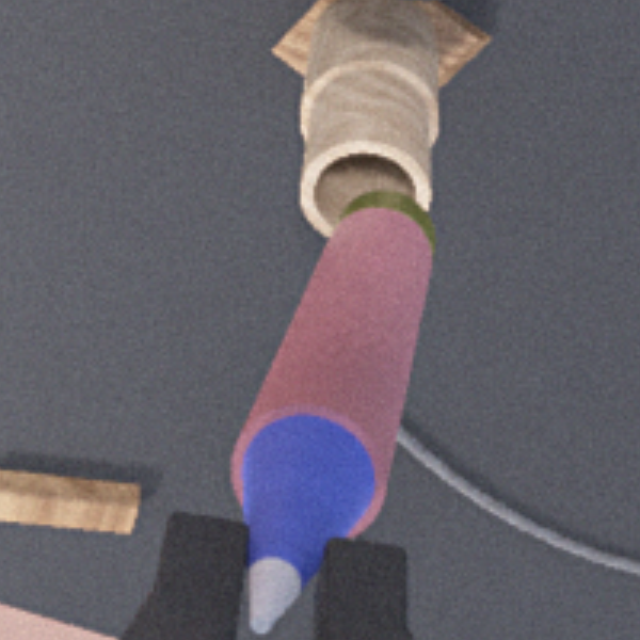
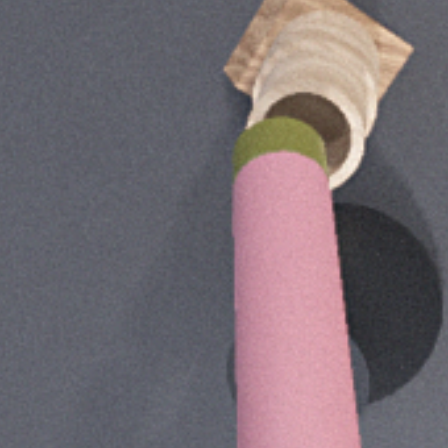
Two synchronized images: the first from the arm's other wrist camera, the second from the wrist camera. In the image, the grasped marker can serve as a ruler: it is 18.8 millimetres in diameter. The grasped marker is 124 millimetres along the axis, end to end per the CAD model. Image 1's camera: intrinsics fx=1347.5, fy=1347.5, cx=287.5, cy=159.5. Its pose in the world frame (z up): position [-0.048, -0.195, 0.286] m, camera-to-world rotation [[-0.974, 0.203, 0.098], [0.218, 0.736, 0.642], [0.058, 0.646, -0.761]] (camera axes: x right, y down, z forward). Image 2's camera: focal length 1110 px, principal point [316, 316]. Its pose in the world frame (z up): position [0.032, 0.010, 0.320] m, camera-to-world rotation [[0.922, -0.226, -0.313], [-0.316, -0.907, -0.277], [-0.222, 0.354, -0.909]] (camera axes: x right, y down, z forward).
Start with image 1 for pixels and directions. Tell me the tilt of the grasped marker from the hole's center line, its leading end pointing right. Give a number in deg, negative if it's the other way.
+5
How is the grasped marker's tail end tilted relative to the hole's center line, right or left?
Left
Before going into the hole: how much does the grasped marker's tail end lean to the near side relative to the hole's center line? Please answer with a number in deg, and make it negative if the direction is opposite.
+19
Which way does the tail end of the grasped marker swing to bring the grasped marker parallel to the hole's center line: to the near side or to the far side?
Far side
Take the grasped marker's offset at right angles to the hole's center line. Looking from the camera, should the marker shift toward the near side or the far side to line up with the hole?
Near side
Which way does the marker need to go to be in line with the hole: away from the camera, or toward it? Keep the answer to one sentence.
It needs to go toward the camera.
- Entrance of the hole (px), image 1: [364, 195]
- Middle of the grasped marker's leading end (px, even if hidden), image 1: [385, 236]
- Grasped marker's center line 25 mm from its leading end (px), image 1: [370, 282]
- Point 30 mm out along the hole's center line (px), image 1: [359, 295]
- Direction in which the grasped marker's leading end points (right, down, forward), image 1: [0.17, -0.25, 0.95]
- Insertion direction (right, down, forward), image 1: [0.08, -0.56, 0.83]
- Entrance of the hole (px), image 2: [305, 138]
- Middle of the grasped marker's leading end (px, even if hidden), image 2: [279, 153]
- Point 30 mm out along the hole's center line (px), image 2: [292, 187]
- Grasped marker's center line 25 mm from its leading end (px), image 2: [284, 233]
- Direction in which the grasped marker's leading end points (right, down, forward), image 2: [-0.06, -0.70, 0.71]
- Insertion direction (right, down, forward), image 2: [0.07, -0.45, 0.89]
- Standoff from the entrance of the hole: 12 mm
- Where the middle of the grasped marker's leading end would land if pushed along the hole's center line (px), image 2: [284, 136]
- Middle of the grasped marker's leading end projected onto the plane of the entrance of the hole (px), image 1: [386, 200]
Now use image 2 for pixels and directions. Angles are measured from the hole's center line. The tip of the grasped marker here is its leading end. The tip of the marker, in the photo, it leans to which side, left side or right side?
left
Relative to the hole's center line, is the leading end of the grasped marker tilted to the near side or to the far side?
Near side
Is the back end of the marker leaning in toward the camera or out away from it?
away
